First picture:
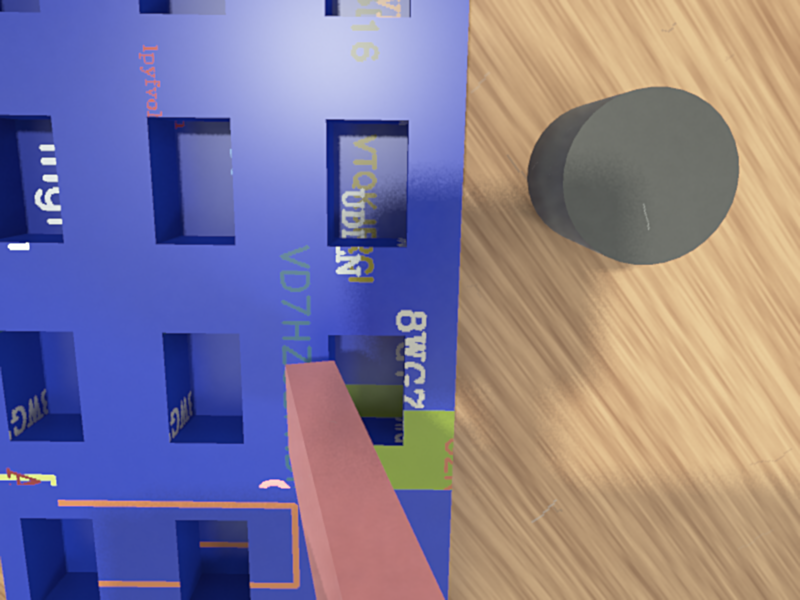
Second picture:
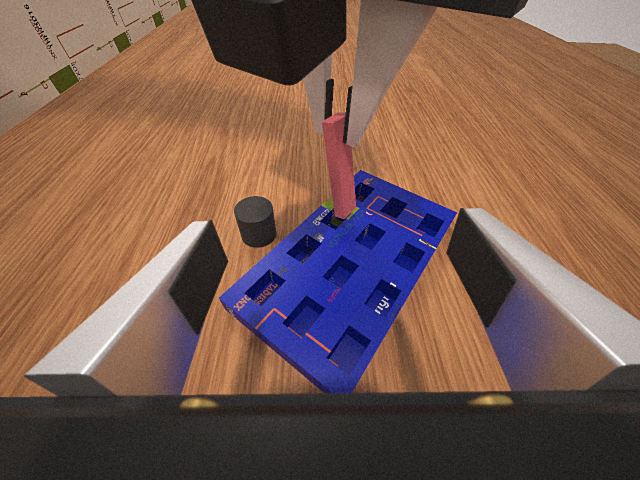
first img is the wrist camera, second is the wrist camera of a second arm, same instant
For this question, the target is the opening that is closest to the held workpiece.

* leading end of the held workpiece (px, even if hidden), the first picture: (310, 405)
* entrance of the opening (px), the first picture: (366, 391)
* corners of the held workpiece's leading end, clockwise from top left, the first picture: (289, 366), (329, 363), (331, 441), (292, 445)
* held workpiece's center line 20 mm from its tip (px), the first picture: (327, 460)
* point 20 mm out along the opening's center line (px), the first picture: (361, 435)
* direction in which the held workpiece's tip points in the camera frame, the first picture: [-0.25, -0.24, 0.94]
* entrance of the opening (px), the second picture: (335, 217)
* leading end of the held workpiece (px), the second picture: (345, 212)
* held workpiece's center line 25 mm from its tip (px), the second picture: (342, 182)
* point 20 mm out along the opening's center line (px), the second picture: (337, 197)
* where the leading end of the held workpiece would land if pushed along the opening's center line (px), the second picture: (344, 223)
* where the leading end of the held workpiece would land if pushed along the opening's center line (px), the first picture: (318, 381)
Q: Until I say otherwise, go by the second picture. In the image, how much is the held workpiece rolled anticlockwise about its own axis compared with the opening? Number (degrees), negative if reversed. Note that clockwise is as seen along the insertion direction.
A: 0.7
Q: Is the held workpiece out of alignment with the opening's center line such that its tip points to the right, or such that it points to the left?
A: right
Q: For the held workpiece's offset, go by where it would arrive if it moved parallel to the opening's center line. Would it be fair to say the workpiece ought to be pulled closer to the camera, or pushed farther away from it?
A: pushed
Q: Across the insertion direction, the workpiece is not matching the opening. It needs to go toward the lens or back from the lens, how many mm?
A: Back from the lens, 6.1 mm.
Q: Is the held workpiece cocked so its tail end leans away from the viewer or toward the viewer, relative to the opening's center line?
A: away
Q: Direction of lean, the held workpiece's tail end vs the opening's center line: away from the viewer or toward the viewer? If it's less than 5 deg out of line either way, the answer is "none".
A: away
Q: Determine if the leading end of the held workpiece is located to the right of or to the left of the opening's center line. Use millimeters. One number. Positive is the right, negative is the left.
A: 7.1
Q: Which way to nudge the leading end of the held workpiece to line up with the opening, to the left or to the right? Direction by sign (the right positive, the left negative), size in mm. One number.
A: -7.1
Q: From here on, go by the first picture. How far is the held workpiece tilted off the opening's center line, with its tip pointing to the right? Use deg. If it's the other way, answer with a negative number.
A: -14.4
